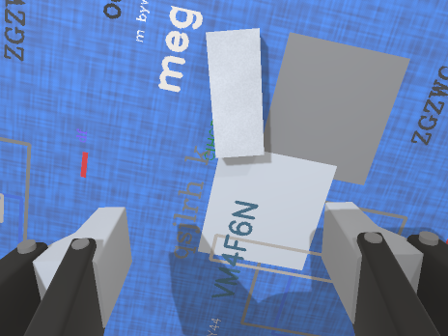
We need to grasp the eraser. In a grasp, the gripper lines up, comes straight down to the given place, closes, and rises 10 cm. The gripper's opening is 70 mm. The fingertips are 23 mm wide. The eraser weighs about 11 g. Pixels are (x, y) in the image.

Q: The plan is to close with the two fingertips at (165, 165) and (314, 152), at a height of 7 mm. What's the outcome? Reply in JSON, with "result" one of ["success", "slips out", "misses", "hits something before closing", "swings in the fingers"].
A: {"result": "success"}
